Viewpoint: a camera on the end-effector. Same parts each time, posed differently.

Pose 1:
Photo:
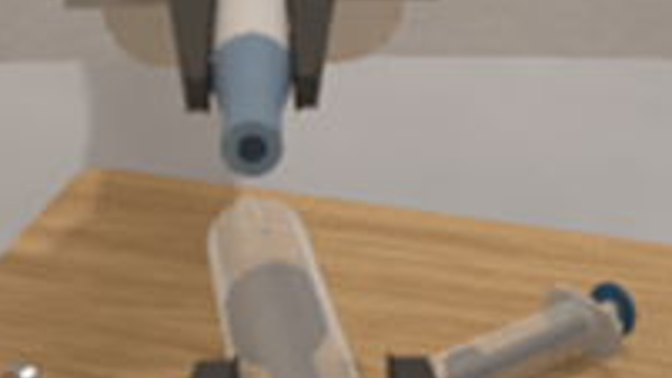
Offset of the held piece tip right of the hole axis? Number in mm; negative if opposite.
-1.2
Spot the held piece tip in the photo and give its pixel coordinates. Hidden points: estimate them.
[245, 202]
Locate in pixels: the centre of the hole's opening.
[252, 149]
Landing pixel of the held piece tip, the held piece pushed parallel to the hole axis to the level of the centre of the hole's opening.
[245, 147]
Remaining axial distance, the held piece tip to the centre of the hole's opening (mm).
25.3 mm

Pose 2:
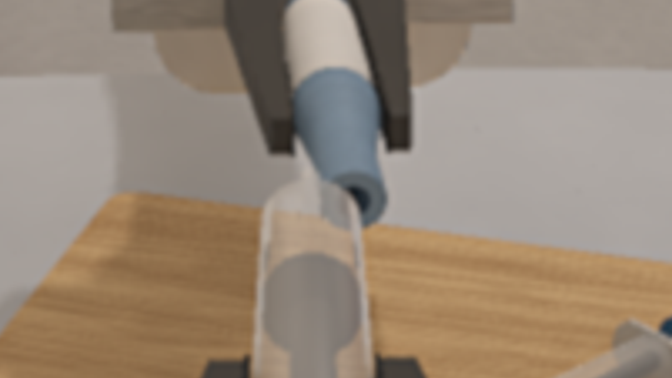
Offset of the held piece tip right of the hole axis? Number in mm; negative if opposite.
-7.0
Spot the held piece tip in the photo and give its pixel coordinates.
[310, 176]
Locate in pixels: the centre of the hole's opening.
[353, 201]
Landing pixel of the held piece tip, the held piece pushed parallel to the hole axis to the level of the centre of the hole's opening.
[310, 176]
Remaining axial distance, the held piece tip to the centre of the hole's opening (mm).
0.2 mm

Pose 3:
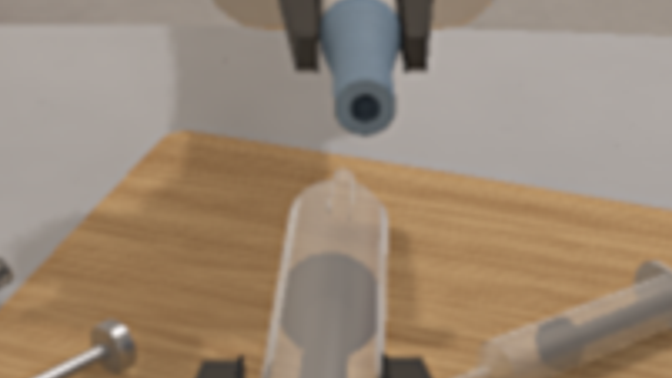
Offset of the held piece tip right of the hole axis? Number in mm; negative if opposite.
-4.9
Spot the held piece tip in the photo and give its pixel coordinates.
[343, 177]
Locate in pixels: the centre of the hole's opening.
[365, 108]
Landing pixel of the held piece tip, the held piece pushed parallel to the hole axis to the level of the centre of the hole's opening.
[341, 118]
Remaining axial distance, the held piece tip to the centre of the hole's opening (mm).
27.0 mm

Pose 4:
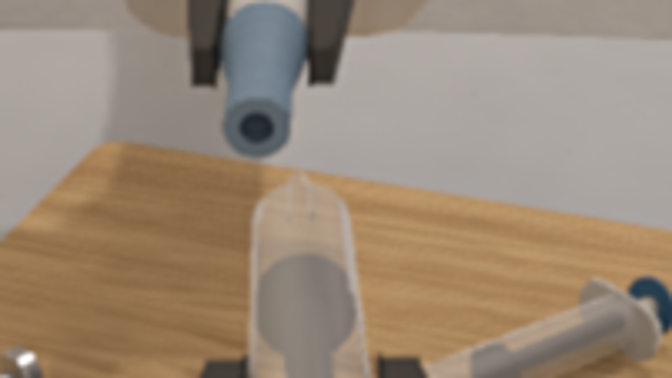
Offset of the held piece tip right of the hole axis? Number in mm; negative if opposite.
8.1
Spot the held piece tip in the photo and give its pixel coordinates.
[298, 179]
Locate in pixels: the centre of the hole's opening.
[256, 128]
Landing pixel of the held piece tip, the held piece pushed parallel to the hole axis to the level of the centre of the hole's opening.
[299, 164]
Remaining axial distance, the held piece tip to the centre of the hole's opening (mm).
6.5 mm

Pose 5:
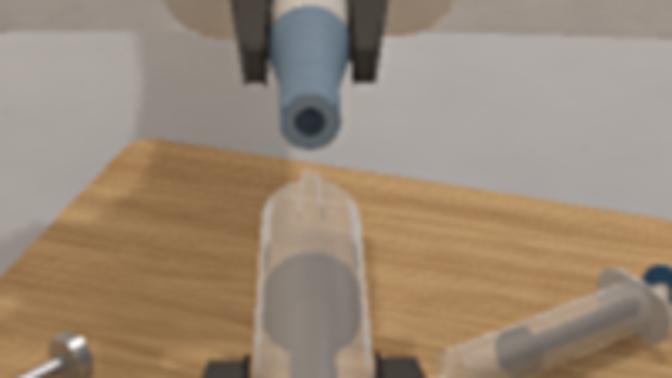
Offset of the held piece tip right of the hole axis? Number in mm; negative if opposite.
0.0
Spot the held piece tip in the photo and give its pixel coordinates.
[310, 176]
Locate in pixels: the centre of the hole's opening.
[310, 122]
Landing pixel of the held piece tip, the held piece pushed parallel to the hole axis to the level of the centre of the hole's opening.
[310, 122]
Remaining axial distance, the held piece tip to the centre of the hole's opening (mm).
24.8 mm

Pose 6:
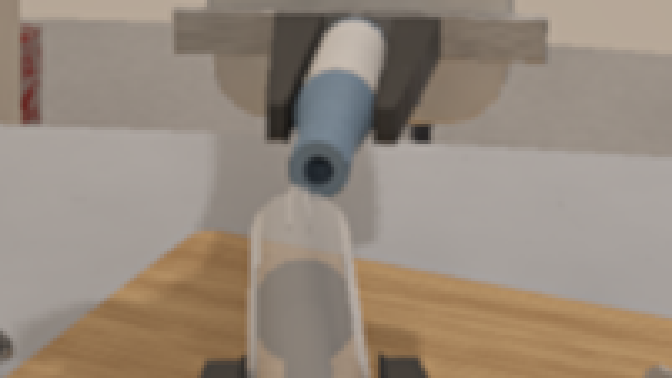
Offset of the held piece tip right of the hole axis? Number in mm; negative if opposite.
-2.5
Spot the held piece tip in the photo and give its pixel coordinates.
[297, 193]
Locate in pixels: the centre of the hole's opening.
[318, 170]
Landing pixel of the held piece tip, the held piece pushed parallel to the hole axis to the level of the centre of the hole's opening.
[310, 154]
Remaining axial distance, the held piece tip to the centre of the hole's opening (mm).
23.3 mm
